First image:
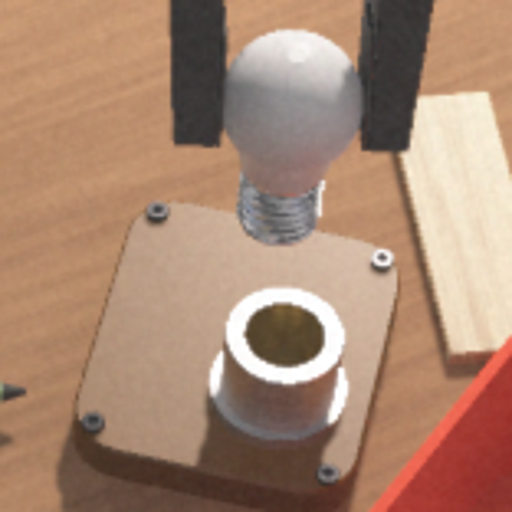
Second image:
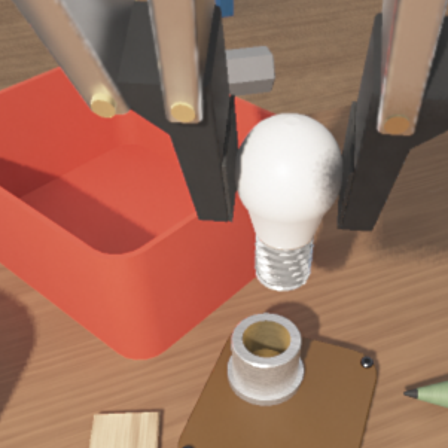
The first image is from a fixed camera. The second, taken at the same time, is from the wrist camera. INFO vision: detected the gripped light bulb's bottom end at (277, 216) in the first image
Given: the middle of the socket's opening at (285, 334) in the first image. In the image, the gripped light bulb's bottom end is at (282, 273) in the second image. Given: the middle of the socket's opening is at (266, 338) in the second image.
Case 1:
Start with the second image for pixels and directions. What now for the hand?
Shift the gripped light bulb 4 mm to the left and 3 mm away from the viewer. Then push it straight in.
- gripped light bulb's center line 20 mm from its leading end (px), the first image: (285, 152)
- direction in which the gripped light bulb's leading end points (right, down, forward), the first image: [-0.06, 0.57, 0.82]
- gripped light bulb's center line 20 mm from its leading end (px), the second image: (285, 220)
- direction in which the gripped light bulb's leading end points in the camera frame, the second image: [-0.01, 0.64, 0.77]
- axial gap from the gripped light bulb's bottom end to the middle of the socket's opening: 35 mm
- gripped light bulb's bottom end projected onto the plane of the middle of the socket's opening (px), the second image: (277, 346)
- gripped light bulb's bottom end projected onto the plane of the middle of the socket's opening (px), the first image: (264, 321)
